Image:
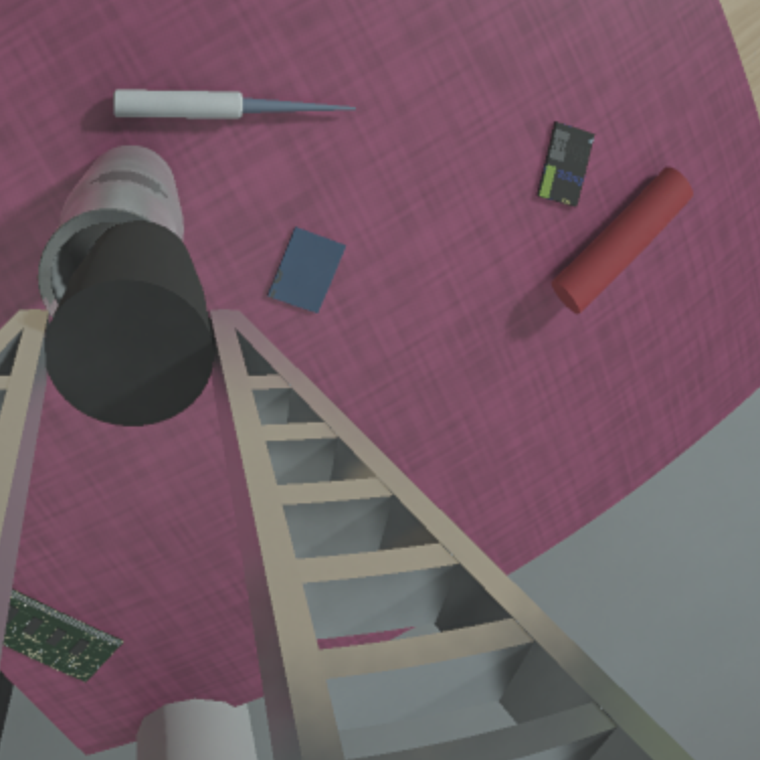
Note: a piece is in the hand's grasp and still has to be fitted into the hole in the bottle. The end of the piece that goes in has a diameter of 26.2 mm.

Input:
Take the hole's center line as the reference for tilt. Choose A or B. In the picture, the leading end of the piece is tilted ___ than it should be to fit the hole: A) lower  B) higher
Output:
B
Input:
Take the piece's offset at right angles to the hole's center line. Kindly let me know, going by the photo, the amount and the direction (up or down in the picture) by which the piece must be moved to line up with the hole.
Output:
Down, 5.2 mm
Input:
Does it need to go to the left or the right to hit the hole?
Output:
left
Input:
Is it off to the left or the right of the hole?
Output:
right
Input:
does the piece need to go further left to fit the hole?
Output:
yes
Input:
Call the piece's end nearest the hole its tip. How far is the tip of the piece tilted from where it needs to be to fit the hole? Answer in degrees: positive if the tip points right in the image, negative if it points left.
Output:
+2°
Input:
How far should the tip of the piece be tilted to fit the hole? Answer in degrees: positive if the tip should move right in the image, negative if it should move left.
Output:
-2°
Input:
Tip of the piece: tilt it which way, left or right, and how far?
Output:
2° to the left
